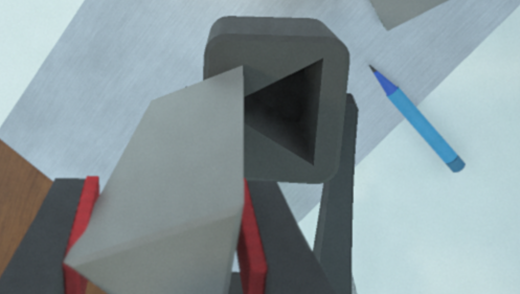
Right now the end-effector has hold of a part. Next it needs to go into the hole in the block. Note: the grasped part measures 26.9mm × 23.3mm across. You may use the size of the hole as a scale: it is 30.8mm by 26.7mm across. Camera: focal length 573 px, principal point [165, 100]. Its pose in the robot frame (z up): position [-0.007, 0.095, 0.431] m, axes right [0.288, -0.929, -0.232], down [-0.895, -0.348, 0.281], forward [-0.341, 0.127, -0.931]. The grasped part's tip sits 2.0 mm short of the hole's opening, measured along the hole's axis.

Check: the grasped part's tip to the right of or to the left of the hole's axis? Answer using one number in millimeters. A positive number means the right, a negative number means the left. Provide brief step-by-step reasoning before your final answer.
Tip at [207, 107], hole at [285, 111]
Gap along the axis ≈ 2.0 mm
Pushed straight in, it lands at [207, 105]
Its miss has a component of 77.3 px to the left
Scale that way ≈ 3.65 px/mm
Offset = 77.3 / 3.65 = 21.2 mm
So: -21.2

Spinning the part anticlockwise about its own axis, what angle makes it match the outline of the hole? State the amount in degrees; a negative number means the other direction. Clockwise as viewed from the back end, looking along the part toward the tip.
+6

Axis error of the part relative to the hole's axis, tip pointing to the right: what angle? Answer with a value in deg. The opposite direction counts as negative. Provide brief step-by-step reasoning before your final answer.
Tip at [207, 107]
50 mm back along its center line: [192, 183]
If it were straight, that would be at [194, 182]
The difference has a component of 2.7 px to the left
At about 5.18 px/mm, that's 2.7 / 5.18 = 0.5 mm
Its back end leans asin(0.5 / 50) = 1° that way, so its tip points to the right
So: +1

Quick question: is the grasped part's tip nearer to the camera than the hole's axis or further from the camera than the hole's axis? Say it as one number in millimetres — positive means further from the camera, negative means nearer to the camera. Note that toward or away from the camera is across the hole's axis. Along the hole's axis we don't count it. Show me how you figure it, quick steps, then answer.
Tip at [207, 107], hole at [285, 111]
Gap along the axis ≈ 2.0 mm
Pushed straight in, it lands at [207, 105]
Its miss has a component of 10.1 px nearer to the camera
Scale that way ≈ 3.46 px/mm
Offset = 10.1 / 3.46 = 2.9 mm
So: -2.9

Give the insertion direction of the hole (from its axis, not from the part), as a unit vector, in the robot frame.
[-0.05, 0.11, -0.99]

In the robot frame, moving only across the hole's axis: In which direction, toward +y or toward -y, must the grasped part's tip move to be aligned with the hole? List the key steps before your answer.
Move to the right ≈ 21.2 mm, along [0.38, -0.92, -0.12]
Move further from the camera ≈ 2.9 mm, along [-0.92, -0.39, 0.00]
y: 21.2 × -0.92 + 2.9 × -0.39 = -20.6 mm
So: -y

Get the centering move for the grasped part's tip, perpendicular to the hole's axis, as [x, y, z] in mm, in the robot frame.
[5.5, -20.5, -2.5]
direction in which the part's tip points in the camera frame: [0.13, -0.28, 0.95]
